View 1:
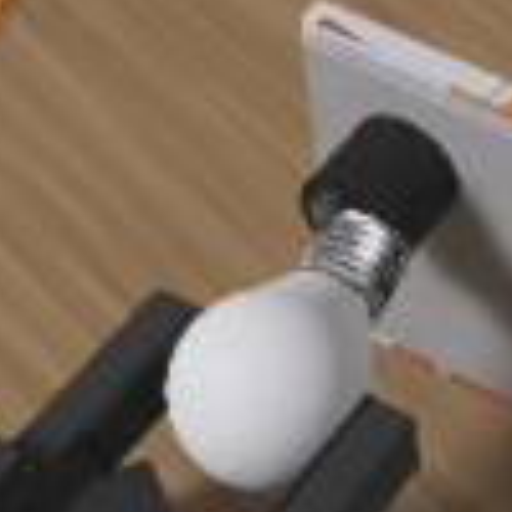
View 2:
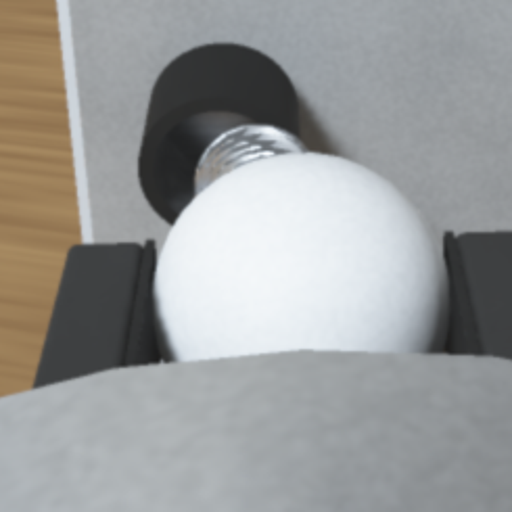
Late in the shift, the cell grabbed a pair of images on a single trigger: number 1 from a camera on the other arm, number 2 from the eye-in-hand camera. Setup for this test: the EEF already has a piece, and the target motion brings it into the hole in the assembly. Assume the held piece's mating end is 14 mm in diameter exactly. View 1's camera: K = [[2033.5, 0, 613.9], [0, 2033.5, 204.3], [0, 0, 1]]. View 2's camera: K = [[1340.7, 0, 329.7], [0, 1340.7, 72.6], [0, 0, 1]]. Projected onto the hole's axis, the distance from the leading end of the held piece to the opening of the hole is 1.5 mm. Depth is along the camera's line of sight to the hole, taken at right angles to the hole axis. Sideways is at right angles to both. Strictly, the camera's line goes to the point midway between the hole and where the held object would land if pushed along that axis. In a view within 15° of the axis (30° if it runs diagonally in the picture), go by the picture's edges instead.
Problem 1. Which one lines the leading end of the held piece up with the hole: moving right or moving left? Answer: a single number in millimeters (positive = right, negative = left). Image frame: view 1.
-3.7
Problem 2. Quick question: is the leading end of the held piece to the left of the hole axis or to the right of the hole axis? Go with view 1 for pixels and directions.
Right
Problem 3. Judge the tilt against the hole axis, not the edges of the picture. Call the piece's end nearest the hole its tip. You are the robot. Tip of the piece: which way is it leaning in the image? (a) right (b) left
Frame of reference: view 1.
b
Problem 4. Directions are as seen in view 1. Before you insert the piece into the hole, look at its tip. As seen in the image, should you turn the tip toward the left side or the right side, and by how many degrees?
The right side, 5 degrees
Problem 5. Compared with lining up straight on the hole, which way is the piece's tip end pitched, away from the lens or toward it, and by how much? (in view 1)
Away from the lens, 11°
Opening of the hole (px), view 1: [351, 227]
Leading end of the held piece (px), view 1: [368, 246]
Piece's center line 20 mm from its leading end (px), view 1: [306, 337]
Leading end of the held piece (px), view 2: [254, 178]
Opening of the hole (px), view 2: [219, 170]
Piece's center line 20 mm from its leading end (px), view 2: [283, 253]
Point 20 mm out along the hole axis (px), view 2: [211, 267]
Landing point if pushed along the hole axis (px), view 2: [254, 172]
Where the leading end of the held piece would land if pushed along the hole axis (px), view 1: [373, 240]
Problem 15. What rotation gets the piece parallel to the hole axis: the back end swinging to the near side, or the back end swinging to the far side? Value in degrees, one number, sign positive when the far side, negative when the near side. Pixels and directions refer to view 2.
8
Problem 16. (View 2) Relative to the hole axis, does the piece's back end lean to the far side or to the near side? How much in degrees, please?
8° to the near side
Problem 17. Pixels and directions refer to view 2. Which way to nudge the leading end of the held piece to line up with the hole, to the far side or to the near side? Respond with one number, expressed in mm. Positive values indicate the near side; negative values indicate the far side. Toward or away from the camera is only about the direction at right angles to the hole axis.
0.0
